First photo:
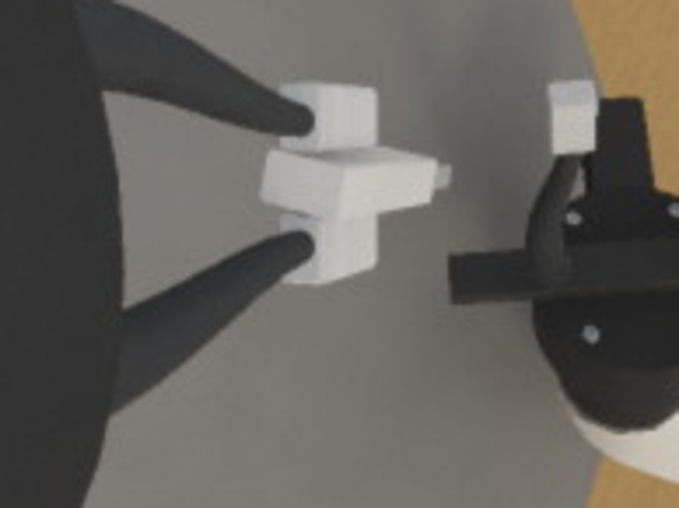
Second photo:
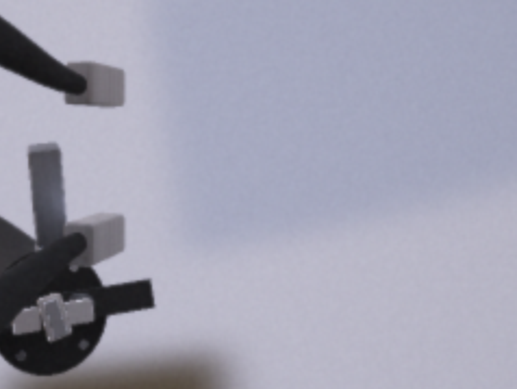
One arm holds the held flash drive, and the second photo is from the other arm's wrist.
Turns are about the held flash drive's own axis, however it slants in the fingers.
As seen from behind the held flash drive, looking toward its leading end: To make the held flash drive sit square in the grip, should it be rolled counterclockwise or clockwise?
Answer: Counterclockwise
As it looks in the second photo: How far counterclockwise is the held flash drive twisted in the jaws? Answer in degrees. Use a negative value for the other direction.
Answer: 11
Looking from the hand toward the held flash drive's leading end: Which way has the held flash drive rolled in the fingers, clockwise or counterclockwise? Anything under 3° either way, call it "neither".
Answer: Clockwise
